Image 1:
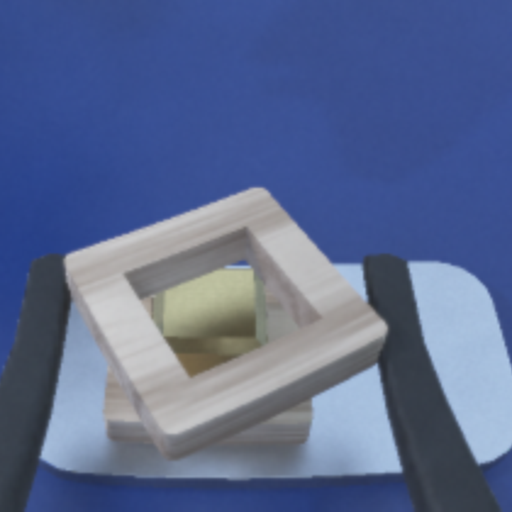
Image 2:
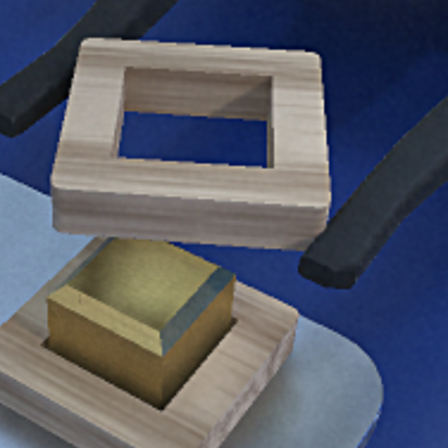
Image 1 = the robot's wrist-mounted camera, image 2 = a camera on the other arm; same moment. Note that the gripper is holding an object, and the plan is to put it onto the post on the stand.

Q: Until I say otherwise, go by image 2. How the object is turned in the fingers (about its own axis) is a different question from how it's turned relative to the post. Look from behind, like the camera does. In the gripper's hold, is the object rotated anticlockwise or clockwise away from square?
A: It's rotated anticlockwise by 29 degrees.

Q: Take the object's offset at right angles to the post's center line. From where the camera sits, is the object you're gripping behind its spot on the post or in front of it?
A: Behind

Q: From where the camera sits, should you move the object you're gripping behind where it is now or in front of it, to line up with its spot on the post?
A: In front

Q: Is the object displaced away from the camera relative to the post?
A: Yes

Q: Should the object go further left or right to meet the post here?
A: left

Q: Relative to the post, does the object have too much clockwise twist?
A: No.

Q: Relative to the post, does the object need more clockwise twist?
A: Yes.

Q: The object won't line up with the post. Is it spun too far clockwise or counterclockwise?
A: It's spun 29° too far counterclockwise.
